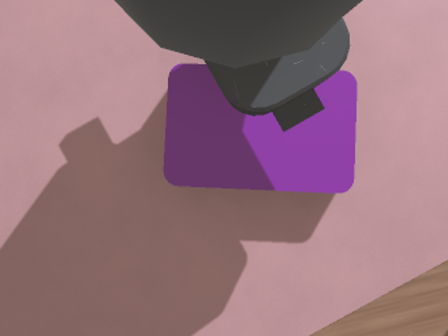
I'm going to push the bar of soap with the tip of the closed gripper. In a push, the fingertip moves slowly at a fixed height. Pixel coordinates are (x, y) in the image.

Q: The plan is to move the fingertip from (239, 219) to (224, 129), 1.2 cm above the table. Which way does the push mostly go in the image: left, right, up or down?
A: up

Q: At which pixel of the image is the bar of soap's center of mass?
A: (260, 128)

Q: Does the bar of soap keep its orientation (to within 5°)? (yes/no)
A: no
